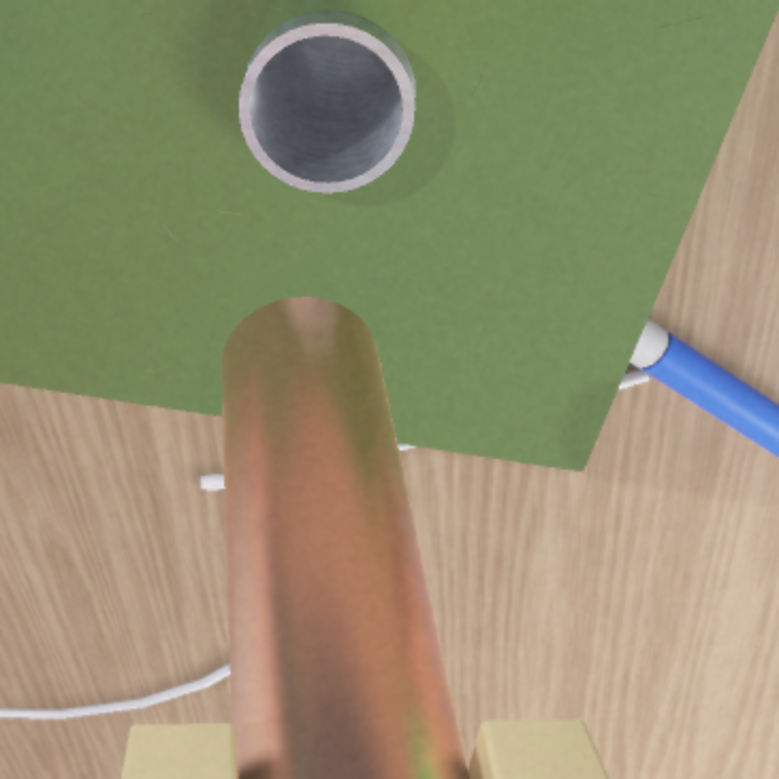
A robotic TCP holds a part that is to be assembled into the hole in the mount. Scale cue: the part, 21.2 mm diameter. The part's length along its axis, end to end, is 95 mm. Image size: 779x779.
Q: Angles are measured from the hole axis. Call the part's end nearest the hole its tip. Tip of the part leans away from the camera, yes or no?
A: Yes
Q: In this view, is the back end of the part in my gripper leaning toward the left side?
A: No
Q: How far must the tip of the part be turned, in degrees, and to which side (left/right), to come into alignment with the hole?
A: 10 degrees, right
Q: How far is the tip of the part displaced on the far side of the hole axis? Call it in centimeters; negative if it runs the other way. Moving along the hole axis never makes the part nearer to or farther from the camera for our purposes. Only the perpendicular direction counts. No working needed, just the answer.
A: 2.0
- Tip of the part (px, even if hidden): (298, 359)
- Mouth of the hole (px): (325, 112)
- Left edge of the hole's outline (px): (250, 99)
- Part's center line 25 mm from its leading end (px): (313, 481)
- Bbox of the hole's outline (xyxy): [250, 35, 402, 182]
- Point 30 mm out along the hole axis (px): (303, 222)
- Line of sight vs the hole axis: 26°
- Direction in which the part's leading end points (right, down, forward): [-0.02, -0.68, 0.73]
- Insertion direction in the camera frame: [0.15, -0.71, 0.69]
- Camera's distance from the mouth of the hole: 16.6 cm
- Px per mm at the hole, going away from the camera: 6.8
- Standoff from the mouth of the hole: 3.1 cm
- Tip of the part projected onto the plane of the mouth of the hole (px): (320, 237)
